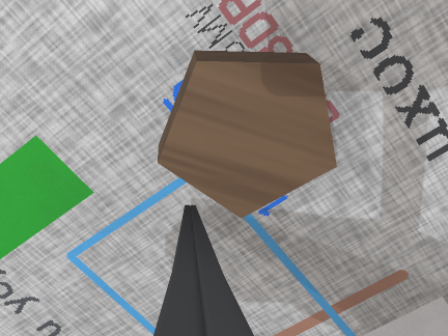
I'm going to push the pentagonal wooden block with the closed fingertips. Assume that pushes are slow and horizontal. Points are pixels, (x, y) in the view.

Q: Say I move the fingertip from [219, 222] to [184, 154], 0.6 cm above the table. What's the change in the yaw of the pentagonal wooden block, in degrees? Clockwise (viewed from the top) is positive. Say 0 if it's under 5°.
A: 19
